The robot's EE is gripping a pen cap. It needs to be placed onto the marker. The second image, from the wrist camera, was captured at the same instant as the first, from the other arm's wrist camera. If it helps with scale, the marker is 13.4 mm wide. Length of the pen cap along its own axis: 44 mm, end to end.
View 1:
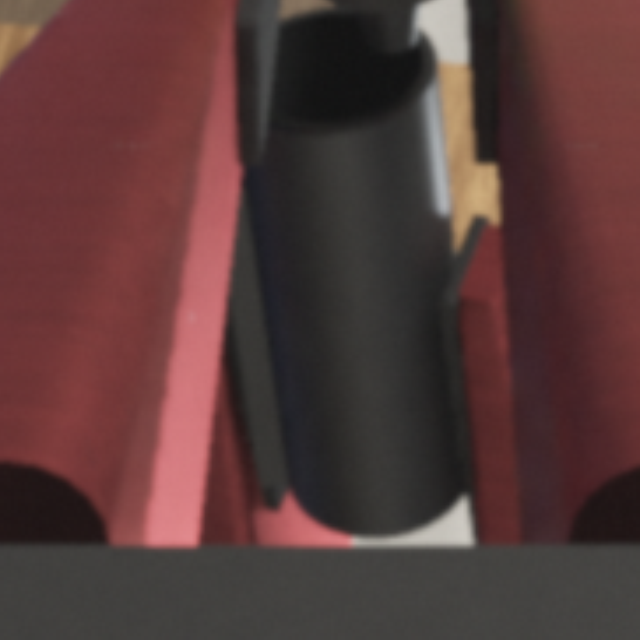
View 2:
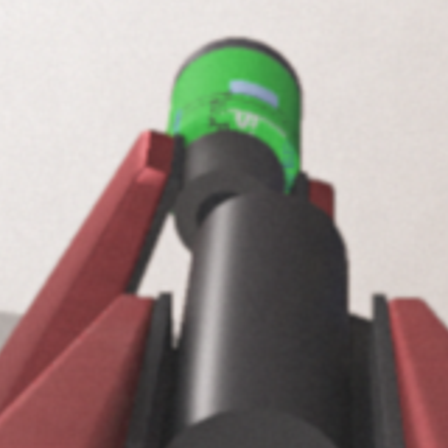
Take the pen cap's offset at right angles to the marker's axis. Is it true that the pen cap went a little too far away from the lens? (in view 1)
Yes
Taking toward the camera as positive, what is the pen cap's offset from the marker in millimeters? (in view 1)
-1.8 mm
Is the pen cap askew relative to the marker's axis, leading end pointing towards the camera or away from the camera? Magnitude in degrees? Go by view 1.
0°
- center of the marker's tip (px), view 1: [391, 38]
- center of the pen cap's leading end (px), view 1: [332, 65]
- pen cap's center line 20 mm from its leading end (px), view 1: [355, 256]
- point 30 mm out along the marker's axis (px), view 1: [416, 322]
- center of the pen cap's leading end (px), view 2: [270, 262]
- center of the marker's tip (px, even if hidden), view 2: [223, 245]
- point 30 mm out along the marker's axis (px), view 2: [210, 384]
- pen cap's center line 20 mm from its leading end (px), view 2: [263, 353]
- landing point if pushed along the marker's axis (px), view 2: [270, 248]
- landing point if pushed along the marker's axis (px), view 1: [329, 30]
